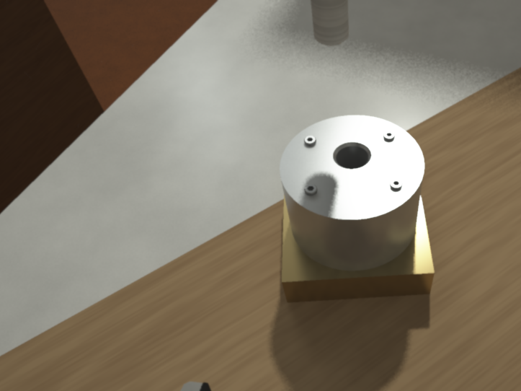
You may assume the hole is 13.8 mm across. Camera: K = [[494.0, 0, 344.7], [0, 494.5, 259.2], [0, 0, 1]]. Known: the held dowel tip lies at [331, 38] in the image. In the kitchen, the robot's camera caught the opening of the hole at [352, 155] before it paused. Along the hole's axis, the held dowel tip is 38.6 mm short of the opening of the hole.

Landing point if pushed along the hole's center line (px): [336, 119]
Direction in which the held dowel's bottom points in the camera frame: [0.04, 0.56, 0.83]
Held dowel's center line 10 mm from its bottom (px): [330, 12]
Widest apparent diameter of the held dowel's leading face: 27 px
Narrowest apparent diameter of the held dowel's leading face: 16 px
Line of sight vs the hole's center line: 46°
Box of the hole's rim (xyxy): [335, 143, 368, 167]
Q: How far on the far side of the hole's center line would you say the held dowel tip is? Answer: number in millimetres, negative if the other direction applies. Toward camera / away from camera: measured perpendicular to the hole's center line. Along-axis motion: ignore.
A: 22.7
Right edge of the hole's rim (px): [368, 154]
